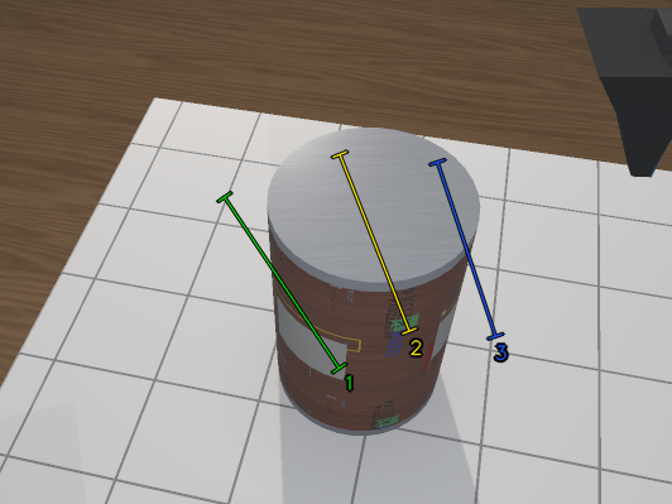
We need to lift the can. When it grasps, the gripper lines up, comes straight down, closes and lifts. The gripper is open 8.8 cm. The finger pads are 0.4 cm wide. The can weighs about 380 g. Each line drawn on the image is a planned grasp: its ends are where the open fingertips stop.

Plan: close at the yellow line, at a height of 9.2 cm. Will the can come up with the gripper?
Yes
